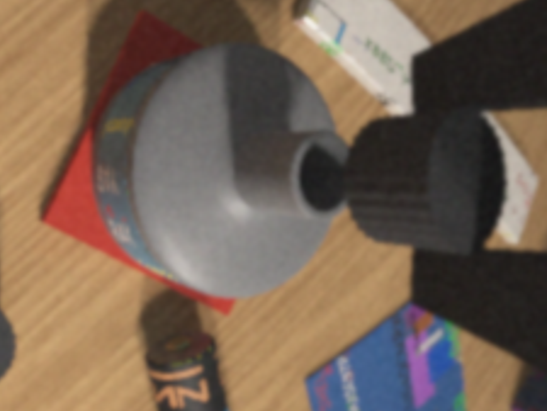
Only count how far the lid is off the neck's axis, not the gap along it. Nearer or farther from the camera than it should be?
farther
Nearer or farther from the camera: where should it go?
nearer
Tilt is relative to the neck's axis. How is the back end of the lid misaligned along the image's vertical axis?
Tilted up
